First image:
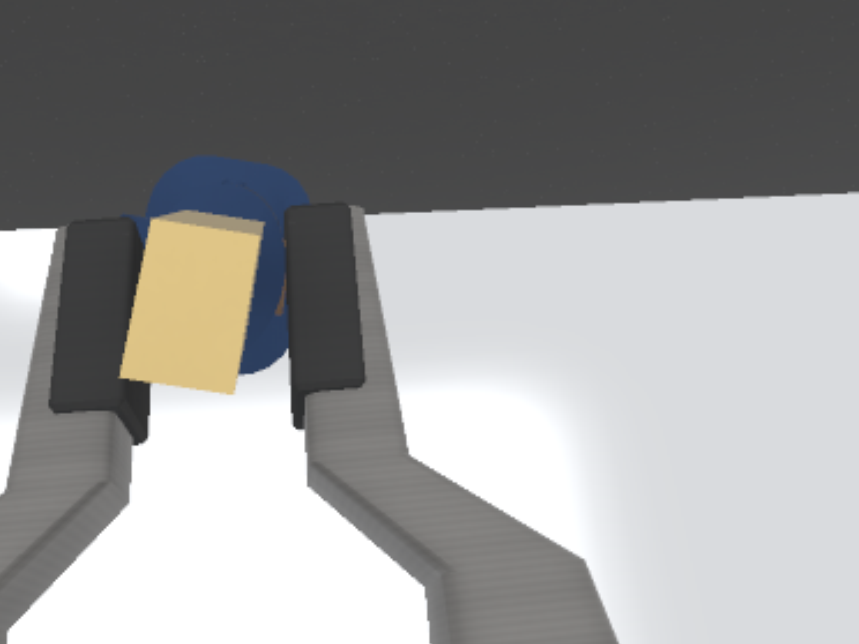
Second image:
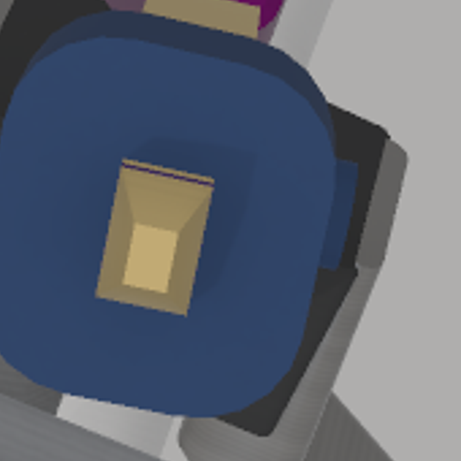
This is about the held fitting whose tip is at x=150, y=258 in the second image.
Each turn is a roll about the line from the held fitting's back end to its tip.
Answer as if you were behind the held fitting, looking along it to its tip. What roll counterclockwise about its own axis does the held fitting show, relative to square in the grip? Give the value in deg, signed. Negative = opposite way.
-12
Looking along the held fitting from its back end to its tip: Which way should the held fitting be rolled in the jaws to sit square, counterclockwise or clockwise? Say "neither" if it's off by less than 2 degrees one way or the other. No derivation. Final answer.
counterclockwise
